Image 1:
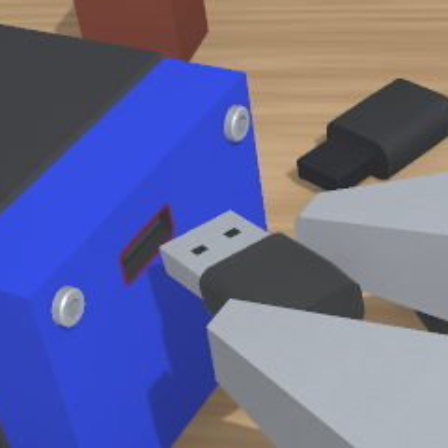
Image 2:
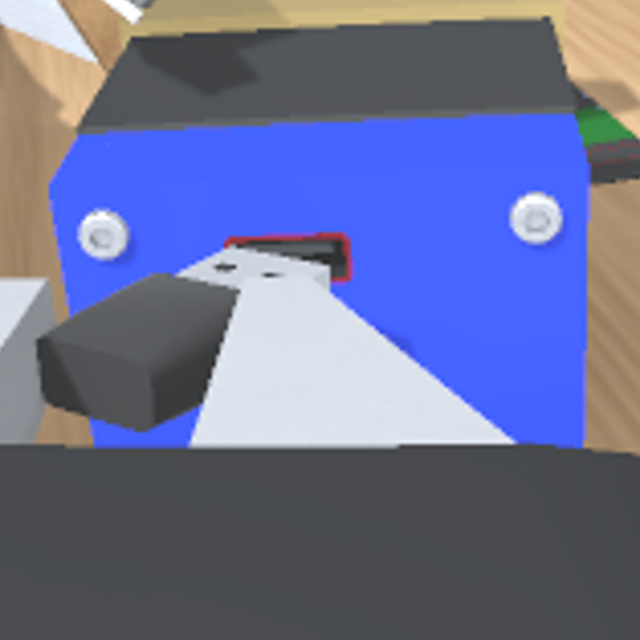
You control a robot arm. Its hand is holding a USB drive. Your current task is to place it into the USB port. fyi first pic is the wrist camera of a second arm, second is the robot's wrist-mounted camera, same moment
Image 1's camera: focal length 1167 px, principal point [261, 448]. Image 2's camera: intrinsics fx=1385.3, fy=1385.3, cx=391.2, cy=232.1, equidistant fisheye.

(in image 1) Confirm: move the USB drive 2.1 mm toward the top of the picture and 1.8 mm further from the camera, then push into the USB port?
No. That move goes the wrong way. Tilt the USB drive's back end 12° toward the top of the picture and 25° further from the camera, pivoting on its tip. Move the USB drive 2.1 mm toward the bottom of the picture and 1.8 mm further from the camera. Then slide it straight in.
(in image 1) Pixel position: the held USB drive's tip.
[198, 241]
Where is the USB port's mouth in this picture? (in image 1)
[147, 244]
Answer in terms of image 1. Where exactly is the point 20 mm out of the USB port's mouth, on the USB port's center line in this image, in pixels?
[269, 275]
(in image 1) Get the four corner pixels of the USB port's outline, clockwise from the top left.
[166, 206], [172, 232], [128, 283], [121, 256]
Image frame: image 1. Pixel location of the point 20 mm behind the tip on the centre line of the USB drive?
[278, 294]
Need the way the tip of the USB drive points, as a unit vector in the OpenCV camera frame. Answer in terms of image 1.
[-0.54, -0.46, 0.70]
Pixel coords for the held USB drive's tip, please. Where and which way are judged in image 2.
[279, 276]
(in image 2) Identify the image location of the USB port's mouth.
[288, 259]
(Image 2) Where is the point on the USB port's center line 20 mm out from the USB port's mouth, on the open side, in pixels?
[270, 357]
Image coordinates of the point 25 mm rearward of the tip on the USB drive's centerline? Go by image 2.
[123, 365]
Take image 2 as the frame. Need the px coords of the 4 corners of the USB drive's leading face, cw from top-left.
[229, 245], [331, 265], [332, 308], [230, 286]
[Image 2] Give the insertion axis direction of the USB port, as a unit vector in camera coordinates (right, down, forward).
[0.02, -0.44, 0.90]
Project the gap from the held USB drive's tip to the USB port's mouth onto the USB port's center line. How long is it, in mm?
9.0 mm
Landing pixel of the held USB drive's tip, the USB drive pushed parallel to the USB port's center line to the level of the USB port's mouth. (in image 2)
[287, 236]
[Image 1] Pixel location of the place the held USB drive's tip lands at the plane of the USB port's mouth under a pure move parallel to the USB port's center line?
[144, 228]
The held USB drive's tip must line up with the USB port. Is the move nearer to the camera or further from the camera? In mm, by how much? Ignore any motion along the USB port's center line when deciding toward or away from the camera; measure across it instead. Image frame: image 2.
Further, 2.7 mm
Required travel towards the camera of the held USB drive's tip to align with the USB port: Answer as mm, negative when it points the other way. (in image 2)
-2.7
